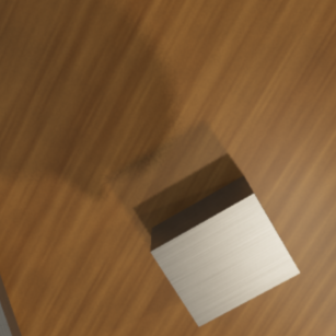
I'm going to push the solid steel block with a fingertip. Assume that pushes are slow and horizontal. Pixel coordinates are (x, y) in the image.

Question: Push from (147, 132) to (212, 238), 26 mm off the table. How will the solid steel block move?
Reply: It slides along with almost no turn.
